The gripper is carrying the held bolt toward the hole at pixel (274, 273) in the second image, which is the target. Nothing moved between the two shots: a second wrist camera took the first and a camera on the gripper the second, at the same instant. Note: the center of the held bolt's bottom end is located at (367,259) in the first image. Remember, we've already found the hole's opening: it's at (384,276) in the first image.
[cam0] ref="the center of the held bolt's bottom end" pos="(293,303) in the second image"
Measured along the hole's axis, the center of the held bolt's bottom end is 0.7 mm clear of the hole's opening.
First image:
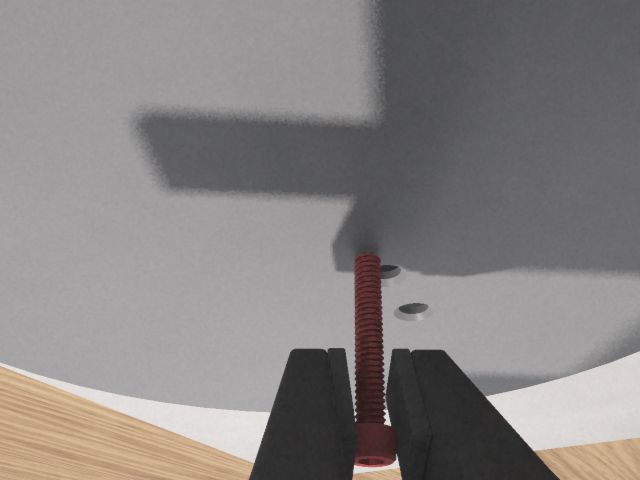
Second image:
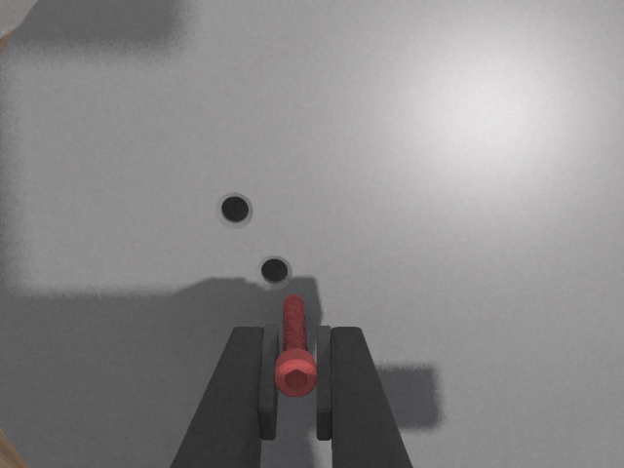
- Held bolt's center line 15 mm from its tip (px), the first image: (369,355)
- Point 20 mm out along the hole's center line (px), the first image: (393,402)
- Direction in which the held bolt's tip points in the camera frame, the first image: [0.03, -0.84, 0.54]
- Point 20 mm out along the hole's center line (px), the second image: (268,315)
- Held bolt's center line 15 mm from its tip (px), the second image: (294,338)
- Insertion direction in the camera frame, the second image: [-0.01, -0.27, 0.96]
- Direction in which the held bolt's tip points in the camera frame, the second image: [-0.03, -0.28, 0.96]
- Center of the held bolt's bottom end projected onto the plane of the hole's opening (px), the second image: (293,302)
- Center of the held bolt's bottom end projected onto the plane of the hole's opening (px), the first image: (367,255)
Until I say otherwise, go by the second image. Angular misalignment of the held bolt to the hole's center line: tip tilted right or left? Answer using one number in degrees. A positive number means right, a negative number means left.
-1
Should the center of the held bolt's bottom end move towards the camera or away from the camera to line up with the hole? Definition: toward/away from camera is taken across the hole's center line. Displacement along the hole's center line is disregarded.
Towards
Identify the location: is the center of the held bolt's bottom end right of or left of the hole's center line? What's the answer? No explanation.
Right
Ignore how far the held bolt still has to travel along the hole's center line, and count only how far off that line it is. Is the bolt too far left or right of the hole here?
right
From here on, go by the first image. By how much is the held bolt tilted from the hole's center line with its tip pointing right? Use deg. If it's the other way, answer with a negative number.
+1
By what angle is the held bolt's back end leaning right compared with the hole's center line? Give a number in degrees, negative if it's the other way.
-1
